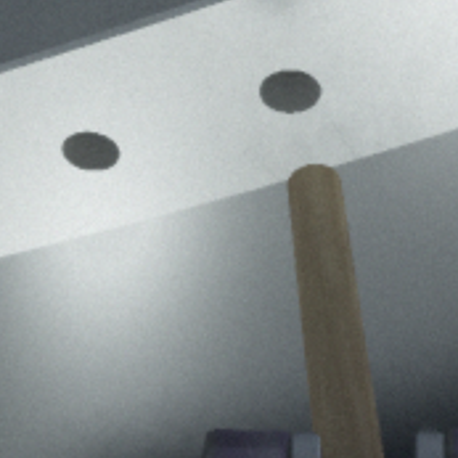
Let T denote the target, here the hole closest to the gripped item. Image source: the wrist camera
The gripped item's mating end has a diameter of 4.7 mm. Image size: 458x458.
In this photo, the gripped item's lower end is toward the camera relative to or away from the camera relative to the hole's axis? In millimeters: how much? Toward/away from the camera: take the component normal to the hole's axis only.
Toward, 2.0 mm
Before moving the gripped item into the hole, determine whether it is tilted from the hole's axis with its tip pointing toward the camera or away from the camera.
Away
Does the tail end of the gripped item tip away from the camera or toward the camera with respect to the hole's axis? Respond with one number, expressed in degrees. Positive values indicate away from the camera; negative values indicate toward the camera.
-8
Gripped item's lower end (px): [314, 184]
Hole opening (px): [290, 91]
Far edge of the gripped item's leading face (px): [314, 203]
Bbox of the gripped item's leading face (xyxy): [287, 163, 341, 203]
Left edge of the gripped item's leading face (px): [287, 185]
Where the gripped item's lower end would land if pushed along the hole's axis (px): [310, 76]
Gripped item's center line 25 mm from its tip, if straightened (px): [324, 430]
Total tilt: 8°
